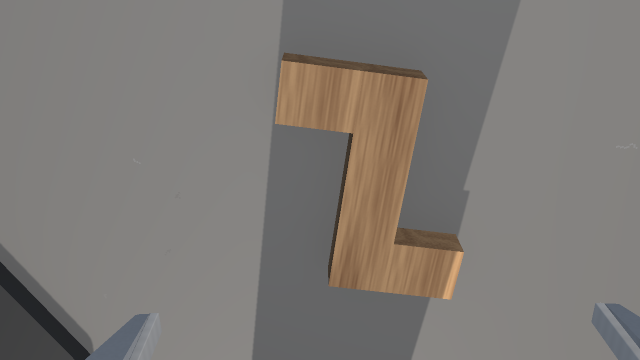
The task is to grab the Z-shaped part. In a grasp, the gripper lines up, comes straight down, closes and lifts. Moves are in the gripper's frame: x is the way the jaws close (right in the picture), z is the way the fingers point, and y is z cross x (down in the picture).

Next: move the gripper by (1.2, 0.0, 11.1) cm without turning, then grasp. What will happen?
It's held firmly, and lifts cleanly.

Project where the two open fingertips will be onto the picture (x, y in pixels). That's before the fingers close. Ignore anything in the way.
(264, 142) and (495, 136)

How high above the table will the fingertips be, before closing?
0.9 cm

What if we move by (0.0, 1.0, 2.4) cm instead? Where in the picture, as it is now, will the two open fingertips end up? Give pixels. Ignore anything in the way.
(190, 295) and (543, 287)

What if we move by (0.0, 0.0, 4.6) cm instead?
(202, 220) and (519, 213)
